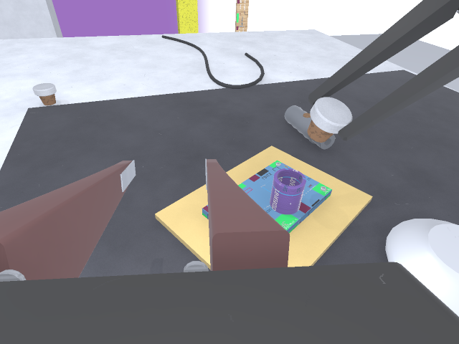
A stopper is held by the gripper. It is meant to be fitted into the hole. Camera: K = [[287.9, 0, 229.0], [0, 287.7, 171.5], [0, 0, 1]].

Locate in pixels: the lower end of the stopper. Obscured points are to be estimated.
(317, 134)

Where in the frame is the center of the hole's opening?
(290, 177)

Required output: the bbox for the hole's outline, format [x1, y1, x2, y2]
[277, 169, 303, 185]

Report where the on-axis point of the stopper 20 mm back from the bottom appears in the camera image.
(331, 113)

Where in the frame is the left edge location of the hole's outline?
(277, 174)

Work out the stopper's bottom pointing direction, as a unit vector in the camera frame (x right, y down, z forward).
[-0.22, 0.55, 0.80]

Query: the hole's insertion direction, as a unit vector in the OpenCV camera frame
[-0.03, 0.79, 0.61]

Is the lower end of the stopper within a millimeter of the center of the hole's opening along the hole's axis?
No

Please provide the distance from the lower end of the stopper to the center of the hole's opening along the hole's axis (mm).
31.4 mm

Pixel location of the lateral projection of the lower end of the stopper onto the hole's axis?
(297, 141)

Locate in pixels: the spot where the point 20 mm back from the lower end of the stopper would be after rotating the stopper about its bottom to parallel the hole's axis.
(324, 107)

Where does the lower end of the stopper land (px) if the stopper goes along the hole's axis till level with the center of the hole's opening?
(308, 169)

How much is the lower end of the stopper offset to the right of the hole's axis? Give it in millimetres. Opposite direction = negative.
+11.9

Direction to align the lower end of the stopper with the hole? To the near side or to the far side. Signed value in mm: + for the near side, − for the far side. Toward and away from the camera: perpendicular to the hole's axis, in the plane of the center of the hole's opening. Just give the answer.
+14.4

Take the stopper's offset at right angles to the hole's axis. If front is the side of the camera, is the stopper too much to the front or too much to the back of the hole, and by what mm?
Too much to the back, 14.4 mm.

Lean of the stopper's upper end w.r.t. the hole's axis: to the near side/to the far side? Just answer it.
Near side

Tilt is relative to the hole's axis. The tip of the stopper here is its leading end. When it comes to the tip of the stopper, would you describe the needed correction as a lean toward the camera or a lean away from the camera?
Toward

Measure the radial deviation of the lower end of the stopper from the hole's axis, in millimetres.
18.7 mm
